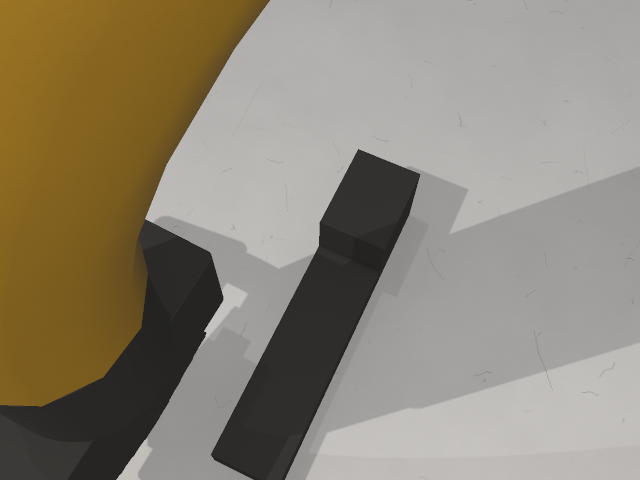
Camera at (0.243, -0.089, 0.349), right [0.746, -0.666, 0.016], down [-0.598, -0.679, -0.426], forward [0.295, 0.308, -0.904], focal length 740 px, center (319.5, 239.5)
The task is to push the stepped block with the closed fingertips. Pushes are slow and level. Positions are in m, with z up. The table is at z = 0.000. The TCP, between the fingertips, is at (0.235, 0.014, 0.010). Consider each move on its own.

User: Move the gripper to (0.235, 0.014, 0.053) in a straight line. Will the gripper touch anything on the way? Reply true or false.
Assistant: false

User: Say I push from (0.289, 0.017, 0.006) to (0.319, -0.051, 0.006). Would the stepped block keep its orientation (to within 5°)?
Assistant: No.

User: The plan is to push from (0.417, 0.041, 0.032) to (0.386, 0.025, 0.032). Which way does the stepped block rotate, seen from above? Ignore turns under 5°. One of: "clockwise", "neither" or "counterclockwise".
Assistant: neither

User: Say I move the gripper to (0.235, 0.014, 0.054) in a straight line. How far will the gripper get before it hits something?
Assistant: All the way

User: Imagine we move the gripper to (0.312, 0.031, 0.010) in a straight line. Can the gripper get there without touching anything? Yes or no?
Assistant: Yes
